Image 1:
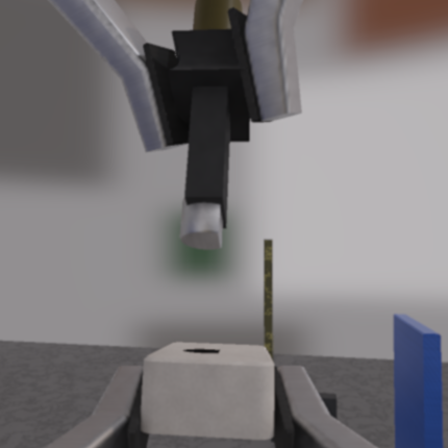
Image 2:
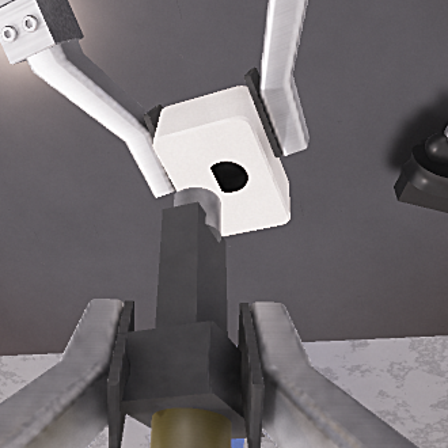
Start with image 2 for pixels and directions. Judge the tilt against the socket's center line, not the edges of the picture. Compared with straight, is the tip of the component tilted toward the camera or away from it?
The tip is tilted 11° toward the camera.
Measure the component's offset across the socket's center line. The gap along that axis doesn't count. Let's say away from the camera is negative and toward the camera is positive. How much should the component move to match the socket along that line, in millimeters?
-15 mm
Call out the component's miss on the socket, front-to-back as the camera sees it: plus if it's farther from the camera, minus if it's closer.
-15 mm
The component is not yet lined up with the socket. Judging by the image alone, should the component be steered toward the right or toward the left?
Toward the right
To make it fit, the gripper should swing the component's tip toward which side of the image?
Right
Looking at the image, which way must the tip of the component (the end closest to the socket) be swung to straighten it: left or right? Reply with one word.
right
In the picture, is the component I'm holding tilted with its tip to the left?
Yes
